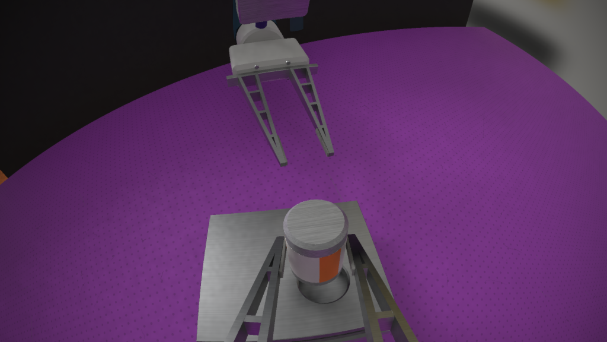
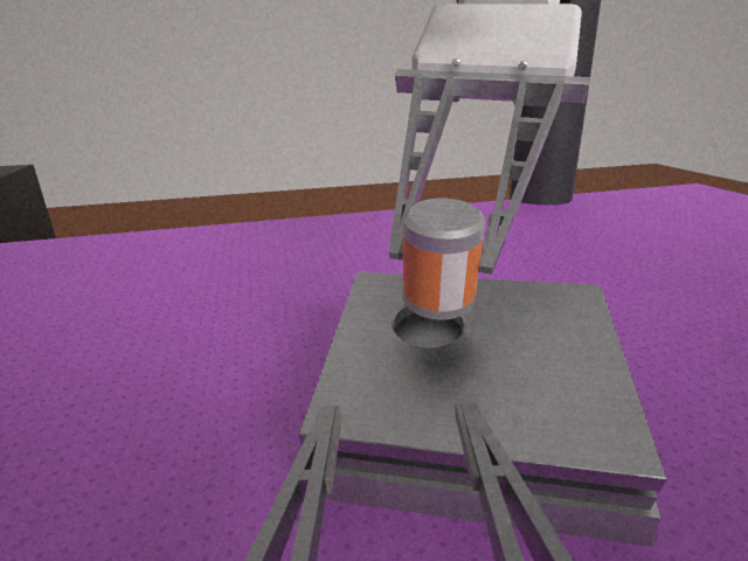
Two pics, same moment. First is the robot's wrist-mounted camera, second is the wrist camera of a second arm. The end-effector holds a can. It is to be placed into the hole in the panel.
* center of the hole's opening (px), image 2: (428,321)
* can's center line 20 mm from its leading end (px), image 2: (440,260)
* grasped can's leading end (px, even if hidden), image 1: (316,263)
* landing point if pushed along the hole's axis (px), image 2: (437,327)
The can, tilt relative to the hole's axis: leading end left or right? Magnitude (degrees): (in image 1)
1.7° right
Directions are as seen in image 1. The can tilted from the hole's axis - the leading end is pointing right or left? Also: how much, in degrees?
1.7° right
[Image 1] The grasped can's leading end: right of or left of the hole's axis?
left
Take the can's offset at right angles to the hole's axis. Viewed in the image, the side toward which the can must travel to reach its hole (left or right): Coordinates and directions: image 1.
Right
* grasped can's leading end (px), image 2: (438,299)
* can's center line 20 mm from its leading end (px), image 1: (316,245)
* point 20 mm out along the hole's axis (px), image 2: (428,286)
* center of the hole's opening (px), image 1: (323,279)
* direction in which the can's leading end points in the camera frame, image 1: [0.05, 0.77, 0.63]
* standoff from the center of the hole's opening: 15.7 mm
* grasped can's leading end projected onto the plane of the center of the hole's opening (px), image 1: (315,276)
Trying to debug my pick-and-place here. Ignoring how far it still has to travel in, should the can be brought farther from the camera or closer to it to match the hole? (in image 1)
Closer
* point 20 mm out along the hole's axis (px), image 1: (325,264)
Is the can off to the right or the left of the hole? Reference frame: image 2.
It's off to the right.
